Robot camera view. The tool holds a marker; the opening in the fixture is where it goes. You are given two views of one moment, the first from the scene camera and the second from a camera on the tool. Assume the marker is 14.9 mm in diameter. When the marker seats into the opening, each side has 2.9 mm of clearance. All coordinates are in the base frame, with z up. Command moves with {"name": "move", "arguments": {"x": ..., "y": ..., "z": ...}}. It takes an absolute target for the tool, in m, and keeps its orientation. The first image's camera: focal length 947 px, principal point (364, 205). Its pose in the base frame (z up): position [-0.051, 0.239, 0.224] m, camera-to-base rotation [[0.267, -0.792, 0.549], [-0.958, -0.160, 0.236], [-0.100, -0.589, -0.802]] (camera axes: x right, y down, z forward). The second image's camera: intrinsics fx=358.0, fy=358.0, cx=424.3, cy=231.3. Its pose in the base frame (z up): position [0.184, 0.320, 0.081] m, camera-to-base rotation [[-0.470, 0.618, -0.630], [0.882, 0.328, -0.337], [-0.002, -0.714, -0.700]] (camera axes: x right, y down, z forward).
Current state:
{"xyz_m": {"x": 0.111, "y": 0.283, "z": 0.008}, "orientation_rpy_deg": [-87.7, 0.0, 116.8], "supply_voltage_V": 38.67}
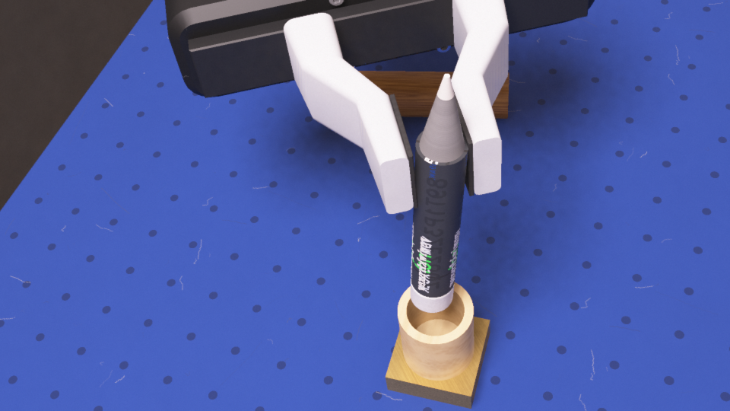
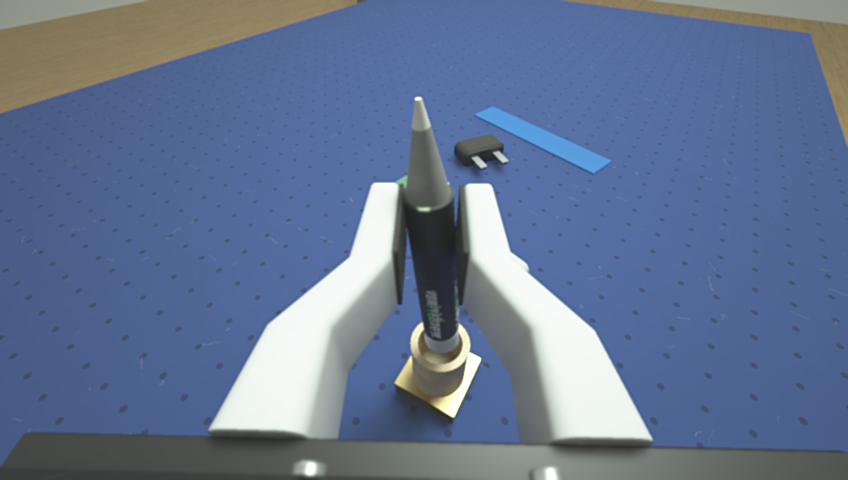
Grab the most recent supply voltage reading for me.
38.67 V
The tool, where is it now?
{"x": 0.111, "y": 0.283, "z": 0.008}
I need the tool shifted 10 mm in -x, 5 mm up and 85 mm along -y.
{"name": "move", "arguments": {"x": 0.101, "y": 0.198, "z": 0.013}}
